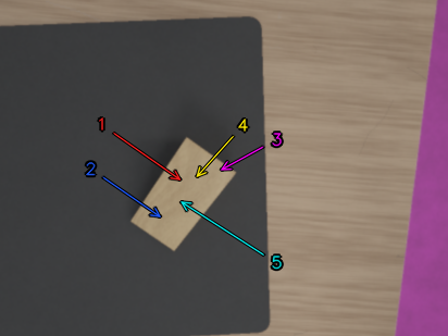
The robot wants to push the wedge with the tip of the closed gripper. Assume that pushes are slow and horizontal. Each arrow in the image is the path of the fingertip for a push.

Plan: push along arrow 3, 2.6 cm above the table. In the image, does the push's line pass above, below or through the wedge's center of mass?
Through it

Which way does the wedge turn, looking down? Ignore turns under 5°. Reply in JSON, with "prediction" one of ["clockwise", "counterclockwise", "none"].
{"prediction": "none"}
